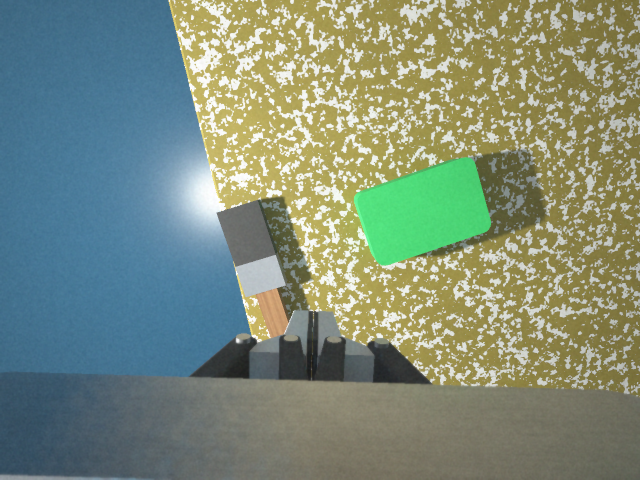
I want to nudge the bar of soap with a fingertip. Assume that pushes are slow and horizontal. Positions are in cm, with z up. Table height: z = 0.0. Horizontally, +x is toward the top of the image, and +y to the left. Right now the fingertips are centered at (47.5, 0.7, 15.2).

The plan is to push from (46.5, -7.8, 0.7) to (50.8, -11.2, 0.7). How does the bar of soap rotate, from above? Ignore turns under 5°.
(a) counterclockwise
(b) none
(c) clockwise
a
